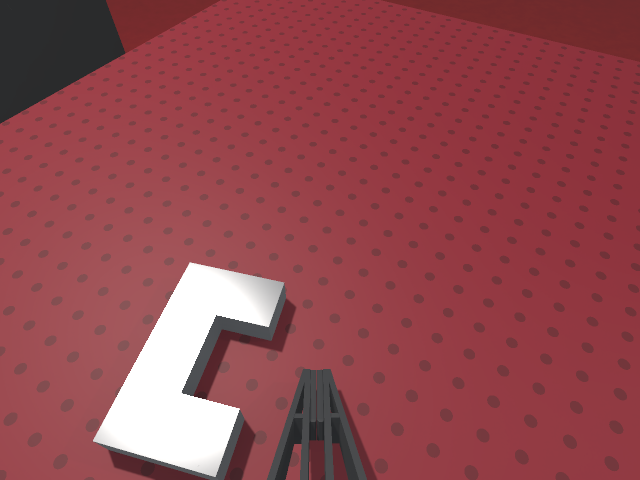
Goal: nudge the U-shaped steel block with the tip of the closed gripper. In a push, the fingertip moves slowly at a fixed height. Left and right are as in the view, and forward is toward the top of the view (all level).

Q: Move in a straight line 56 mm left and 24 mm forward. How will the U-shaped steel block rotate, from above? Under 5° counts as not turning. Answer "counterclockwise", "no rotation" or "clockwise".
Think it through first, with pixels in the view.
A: The push goes from [316, 378] to [177, 317].
In the view, it goes mostly left.
The center of mass is at [197, 356].
The push's line passes above the center of mass.
Pushing left, above the center of mass, turns it counterclockwise.
Answer: counterclockwise

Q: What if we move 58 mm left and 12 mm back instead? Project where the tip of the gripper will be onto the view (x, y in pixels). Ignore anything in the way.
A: [149, 413]
